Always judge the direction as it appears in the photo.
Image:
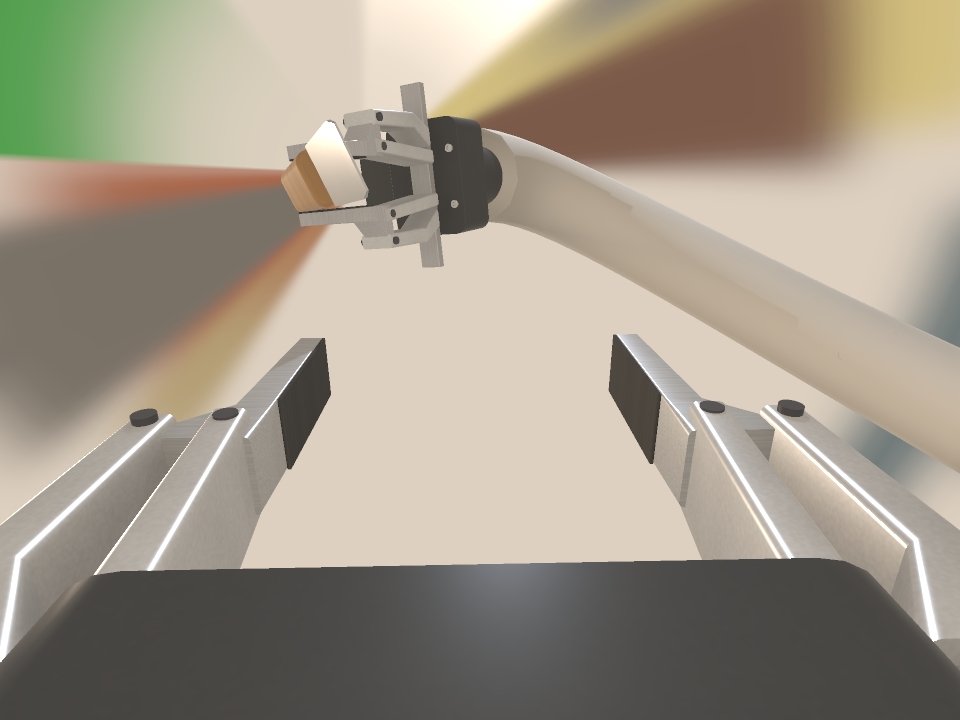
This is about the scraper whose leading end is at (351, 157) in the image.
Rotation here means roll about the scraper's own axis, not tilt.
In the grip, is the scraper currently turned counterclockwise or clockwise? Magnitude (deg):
counterclockwise, 19°
